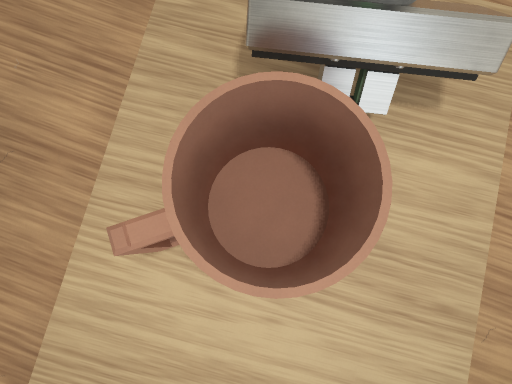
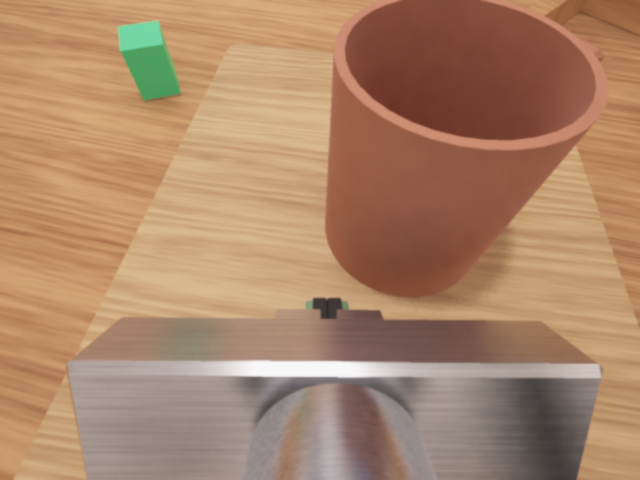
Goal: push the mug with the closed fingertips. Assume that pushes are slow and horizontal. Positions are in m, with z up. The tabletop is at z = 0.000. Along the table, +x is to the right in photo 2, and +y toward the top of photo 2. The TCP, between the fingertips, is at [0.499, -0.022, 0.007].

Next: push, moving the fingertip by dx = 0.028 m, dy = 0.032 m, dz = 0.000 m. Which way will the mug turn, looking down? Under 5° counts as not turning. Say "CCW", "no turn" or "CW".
no turn
